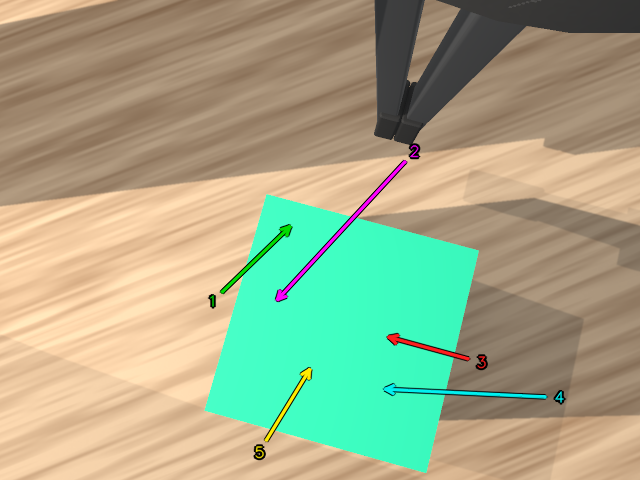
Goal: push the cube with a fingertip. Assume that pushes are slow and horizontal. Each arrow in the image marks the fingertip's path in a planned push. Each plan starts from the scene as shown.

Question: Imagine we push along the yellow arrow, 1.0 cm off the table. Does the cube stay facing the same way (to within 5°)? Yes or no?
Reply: Yes

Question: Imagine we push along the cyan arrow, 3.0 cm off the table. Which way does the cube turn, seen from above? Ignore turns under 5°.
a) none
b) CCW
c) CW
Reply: c

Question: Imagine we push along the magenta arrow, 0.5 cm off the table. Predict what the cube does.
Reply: It slides, and turns counterclockwise by about 30° (seen from above).
